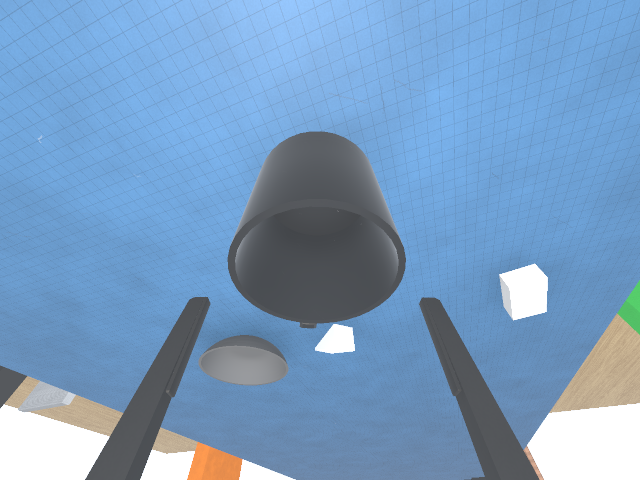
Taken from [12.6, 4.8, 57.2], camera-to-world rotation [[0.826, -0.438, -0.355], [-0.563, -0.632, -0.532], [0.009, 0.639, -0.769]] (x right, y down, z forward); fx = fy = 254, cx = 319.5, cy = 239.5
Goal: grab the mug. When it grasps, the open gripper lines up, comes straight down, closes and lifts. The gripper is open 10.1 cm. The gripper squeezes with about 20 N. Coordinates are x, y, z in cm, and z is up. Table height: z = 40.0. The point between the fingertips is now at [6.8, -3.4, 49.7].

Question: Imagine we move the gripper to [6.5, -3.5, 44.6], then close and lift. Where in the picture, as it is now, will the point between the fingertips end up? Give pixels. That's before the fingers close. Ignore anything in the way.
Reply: [313, 237]

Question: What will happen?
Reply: It's held firmly, and lifts cleanly.
